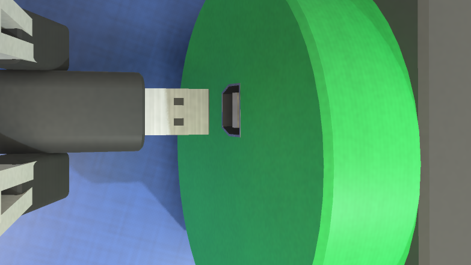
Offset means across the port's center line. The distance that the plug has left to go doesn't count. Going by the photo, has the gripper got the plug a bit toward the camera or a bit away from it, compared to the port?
A bit away from the camera, 1 mm.
